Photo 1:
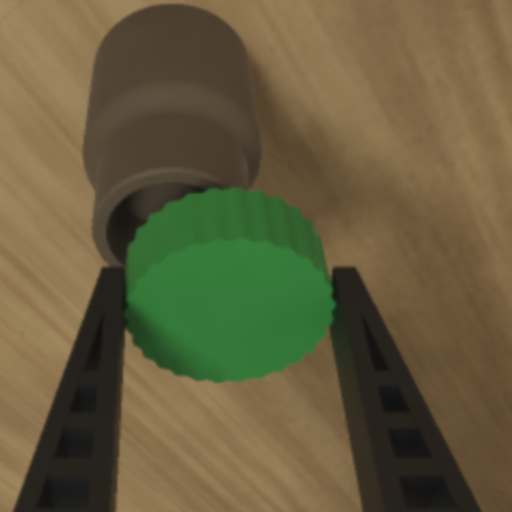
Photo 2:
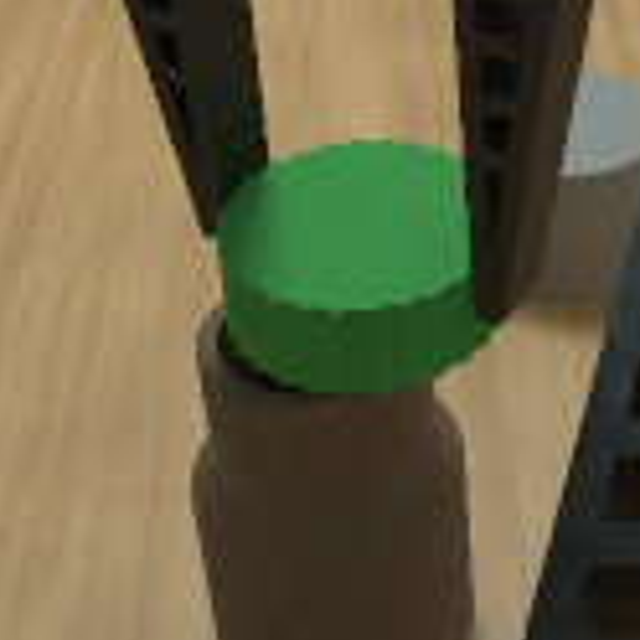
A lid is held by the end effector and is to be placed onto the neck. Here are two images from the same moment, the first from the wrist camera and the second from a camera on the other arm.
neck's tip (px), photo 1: [172, 234]
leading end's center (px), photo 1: [224, 265]
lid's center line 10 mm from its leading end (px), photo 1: [227, 301]
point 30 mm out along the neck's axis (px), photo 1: [172, 345]
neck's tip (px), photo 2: [313, 329]
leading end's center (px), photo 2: [369, 299]
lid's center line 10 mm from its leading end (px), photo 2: [364, 242]
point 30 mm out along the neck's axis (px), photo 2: [292, 159]
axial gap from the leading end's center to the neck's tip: 9 mm
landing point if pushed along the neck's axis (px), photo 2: [374, 349]
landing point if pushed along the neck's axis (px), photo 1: [222, 235]

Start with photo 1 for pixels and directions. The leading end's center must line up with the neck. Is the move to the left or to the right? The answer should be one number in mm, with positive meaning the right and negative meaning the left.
-10

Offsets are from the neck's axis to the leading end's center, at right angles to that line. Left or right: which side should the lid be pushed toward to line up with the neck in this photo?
left
